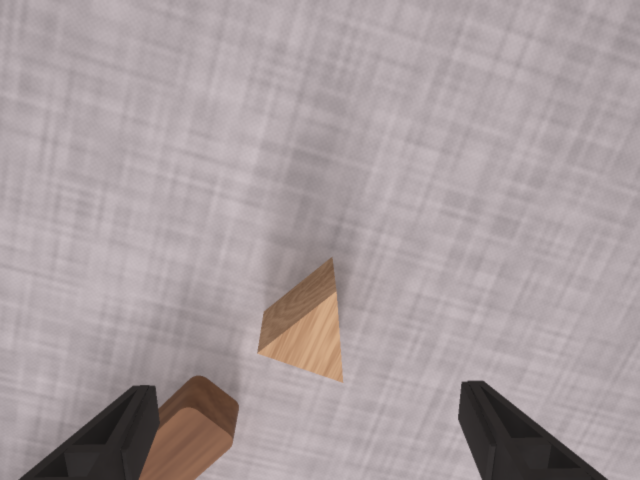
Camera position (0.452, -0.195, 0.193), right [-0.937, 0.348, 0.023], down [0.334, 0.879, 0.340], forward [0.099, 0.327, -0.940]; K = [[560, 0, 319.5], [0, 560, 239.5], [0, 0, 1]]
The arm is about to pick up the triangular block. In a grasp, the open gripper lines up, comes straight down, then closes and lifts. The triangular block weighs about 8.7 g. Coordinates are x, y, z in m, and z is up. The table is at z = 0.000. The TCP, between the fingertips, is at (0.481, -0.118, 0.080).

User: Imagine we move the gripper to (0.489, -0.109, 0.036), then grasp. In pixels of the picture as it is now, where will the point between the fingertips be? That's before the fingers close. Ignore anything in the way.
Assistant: (293, 349)

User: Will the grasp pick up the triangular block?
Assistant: No

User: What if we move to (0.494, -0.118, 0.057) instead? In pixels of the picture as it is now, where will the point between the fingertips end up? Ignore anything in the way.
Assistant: (264, 366)
